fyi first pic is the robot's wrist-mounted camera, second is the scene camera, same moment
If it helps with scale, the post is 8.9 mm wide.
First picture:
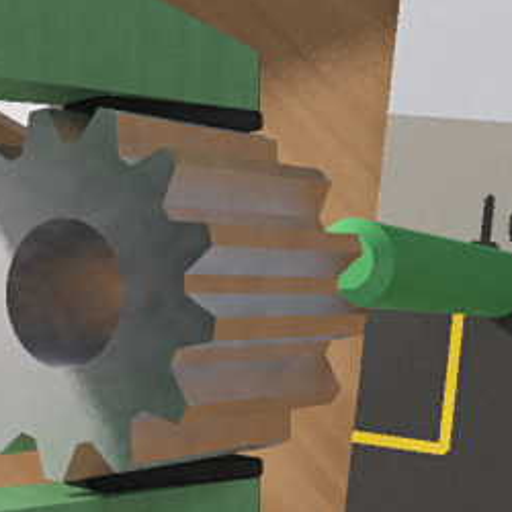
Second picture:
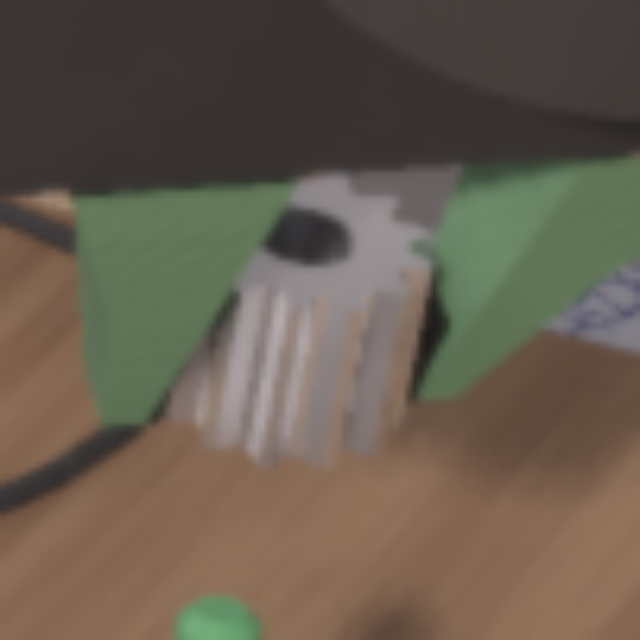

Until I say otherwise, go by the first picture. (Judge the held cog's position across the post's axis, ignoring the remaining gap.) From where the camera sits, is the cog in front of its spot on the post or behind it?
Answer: in front
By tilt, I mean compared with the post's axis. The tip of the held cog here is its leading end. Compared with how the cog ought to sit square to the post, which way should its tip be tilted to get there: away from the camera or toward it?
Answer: Away from the camera
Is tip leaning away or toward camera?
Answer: toward
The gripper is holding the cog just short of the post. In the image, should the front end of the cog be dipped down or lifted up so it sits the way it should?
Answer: down
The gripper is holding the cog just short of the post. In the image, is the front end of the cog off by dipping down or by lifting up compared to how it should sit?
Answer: up
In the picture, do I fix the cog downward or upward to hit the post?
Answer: Fix it upward in the picture.
